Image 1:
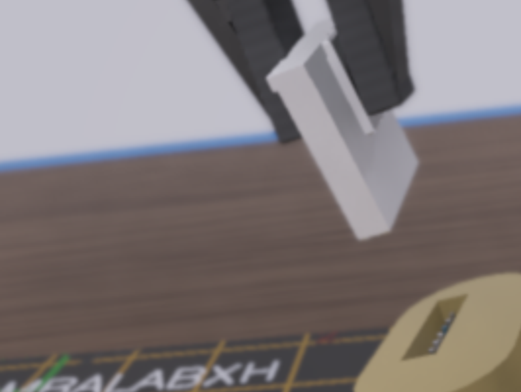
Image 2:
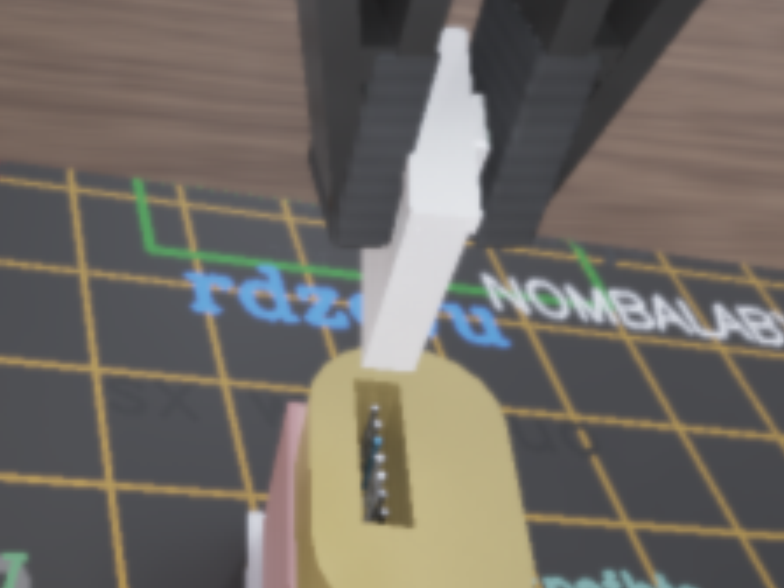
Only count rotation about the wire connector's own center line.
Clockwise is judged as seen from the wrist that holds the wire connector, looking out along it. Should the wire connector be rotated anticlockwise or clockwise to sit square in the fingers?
anticlockwise
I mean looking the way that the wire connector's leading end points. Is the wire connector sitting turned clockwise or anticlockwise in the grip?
clockwise
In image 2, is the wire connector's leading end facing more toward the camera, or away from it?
away
